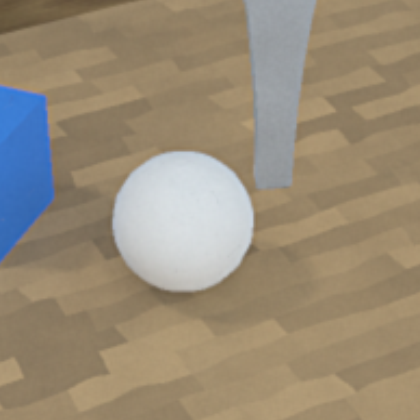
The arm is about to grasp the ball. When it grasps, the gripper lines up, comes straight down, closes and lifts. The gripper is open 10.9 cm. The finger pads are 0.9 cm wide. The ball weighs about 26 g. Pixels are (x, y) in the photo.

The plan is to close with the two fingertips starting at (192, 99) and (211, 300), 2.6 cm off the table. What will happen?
It's held firmly, and lifts cleanly.
